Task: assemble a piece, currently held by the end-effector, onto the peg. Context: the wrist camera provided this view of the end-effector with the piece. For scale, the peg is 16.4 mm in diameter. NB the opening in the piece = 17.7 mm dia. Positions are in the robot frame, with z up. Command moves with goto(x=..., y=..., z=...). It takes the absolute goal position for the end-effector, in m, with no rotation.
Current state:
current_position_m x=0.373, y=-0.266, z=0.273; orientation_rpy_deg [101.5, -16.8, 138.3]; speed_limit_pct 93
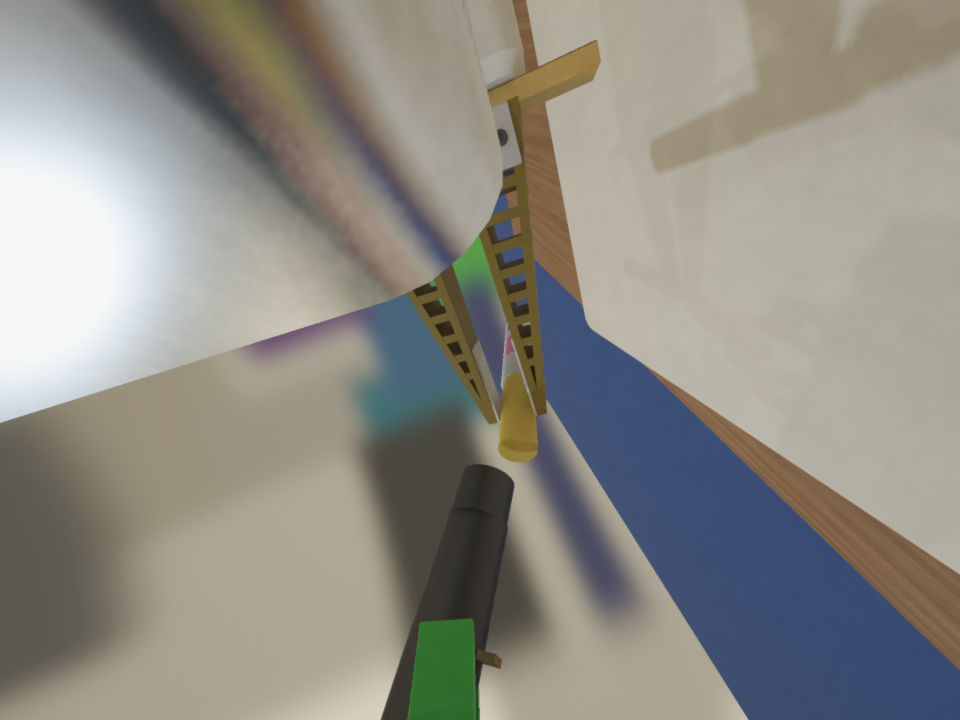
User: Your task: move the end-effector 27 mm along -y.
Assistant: goto(x=0.373, y=-0.293, z=0.273)
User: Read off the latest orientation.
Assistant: [101.5, -16.8, 138.3]
